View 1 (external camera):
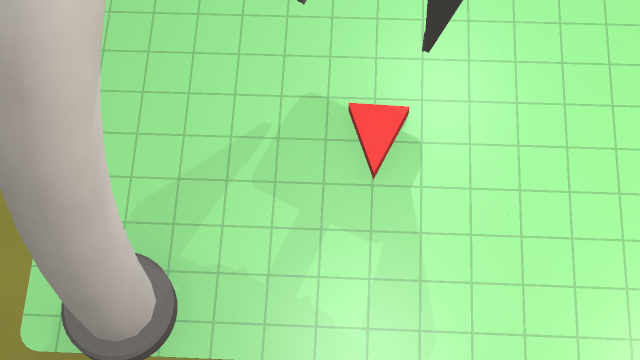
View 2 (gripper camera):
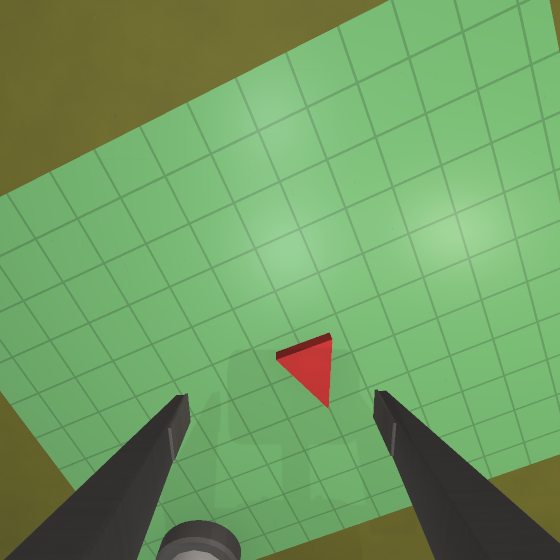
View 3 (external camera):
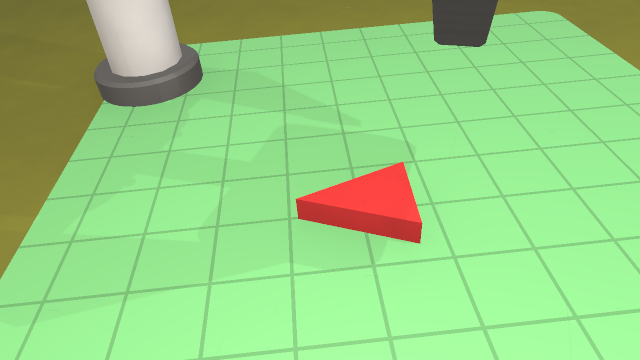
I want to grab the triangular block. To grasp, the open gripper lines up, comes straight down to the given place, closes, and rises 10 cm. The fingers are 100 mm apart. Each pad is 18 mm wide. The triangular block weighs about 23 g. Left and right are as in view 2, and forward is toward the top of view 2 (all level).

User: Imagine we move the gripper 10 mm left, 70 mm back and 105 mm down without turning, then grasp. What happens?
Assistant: A finger hits the triangular block on the way in.

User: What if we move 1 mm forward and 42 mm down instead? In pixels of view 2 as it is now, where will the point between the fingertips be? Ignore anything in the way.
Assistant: (280, 364)

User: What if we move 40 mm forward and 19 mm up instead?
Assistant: (282, 354)

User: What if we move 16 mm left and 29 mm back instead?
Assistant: (253, 449)

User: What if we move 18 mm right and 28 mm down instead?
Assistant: (310, 377)
